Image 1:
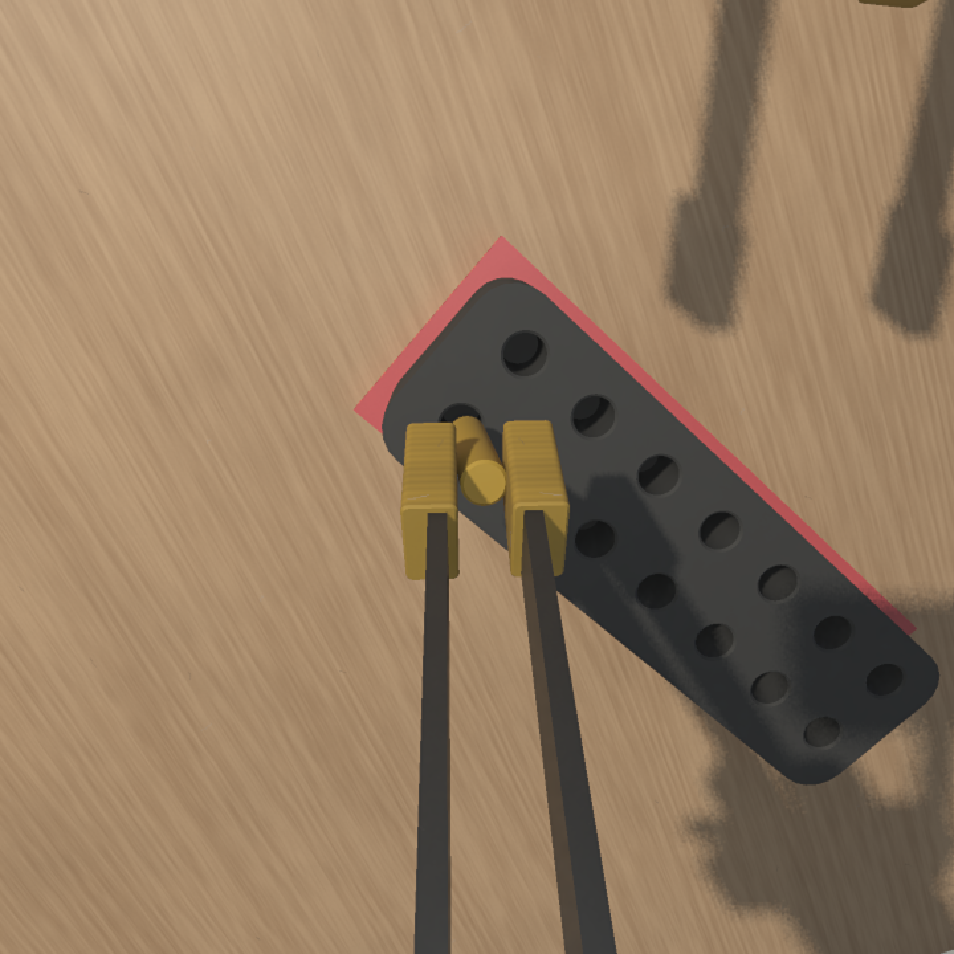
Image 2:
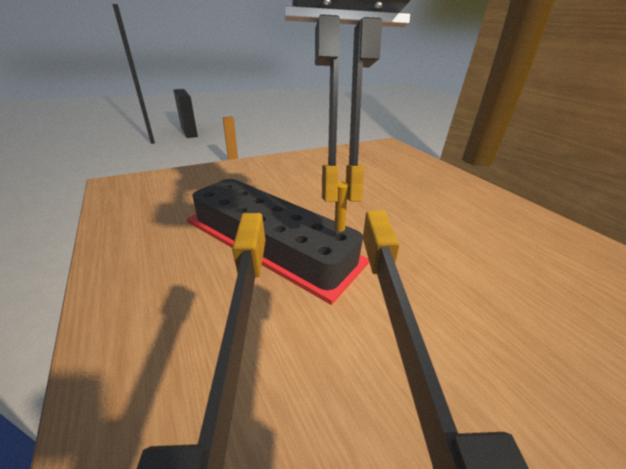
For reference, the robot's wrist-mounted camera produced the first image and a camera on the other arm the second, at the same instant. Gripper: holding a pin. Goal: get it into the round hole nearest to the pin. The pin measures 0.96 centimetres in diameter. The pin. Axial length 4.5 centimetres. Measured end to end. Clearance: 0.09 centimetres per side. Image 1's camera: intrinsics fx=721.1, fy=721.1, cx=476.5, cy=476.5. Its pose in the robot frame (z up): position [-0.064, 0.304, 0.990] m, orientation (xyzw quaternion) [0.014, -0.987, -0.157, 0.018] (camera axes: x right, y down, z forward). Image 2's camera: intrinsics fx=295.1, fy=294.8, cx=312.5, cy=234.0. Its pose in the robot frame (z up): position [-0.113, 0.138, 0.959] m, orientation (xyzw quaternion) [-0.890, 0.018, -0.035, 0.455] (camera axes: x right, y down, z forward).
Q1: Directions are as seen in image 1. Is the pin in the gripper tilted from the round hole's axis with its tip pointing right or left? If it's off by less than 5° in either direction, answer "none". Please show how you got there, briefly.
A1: Tip at [466, 434]
30 mm back along its center line: [477, 464]
If it were straight, that would be at [469, 469]
The difference has a component of 8.4 px right
At about 4.61 px/mm, that's 8.4 / 4.61 = 1.8 mm
Its tail end leans asin(1.8 / 30) = 3° that way, so its tip points left
So: none

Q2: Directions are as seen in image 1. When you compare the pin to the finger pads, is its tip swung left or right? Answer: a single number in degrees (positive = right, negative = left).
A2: -3

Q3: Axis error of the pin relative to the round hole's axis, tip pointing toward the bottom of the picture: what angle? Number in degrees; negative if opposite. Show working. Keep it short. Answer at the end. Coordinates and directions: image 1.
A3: Tip at [466, 434]
30 mm back along its center line: [477, 464]
If it were straight, that would be at [469, 469]
The difference has a component of 4.3 px toward the top of the picture
At about 4.41 px/mm, that's 4.3 / 4.41 = 1.0 mm
Its tail end leans asin(1.0 / 30) = 2° that way, so its tip points toward the bottom of the picture
So: 2

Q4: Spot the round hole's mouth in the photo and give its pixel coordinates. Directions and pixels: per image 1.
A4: [461, 426]

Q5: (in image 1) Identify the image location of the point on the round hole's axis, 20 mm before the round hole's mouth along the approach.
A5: [462, 446]

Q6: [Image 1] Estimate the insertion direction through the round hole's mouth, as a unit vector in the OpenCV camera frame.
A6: [-0.03, -0.31, 0.95]

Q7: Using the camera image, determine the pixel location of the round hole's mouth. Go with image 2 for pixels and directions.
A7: [340, 236]

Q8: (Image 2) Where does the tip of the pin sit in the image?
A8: [339, 228]

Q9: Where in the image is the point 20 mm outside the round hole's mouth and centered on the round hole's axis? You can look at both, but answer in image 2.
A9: [342, 217]

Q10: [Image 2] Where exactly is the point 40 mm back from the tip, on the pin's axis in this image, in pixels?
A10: [341, 189]

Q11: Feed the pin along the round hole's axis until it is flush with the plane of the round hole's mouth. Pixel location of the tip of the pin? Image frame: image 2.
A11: [338, 236]

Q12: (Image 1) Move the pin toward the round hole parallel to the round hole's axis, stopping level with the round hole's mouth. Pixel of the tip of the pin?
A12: [466, 426]
